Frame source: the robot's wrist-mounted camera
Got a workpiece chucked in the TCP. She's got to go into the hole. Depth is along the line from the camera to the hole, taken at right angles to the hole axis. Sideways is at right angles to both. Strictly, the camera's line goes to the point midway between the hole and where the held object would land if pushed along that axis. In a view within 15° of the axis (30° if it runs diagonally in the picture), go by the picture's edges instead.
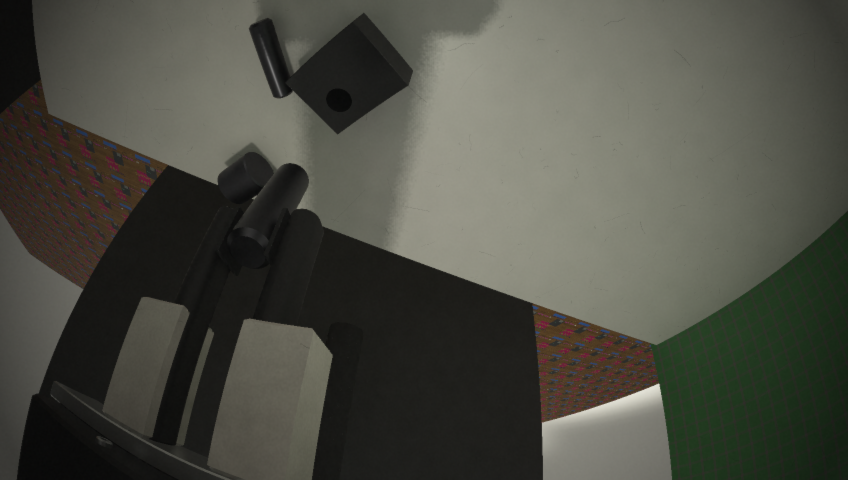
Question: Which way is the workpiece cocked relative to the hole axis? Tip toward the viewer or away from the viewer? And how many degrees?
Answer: Away, 17°

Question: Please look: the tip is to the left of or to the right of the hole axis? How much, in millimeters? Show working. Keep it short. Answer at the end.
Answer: Tip at (292, 178), hole at (338, 100)
Gap along the axis ≈ 79.4 mm
Pushed straight in, it lands at (338, 100)
Its miss has a component of 0.1 px to the left
Scale that way ≈ 1.53 px/mm
Offset = 0.1 / 1.53 = 0.1 mm
=> Left, 0.1 mm
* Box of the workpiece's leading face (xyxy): [280, 165, 305, 190]
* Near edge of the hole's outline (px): (345, 90)
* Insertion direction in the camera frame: [0.08, -0.76, 0.65]
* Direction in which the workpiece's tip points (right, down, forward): [-0.07, -0.56, 0.83]
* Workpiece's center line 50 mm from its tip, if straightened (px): (249, 266)
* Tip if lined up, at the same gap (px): (292, 178)
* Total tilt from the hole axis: 17°
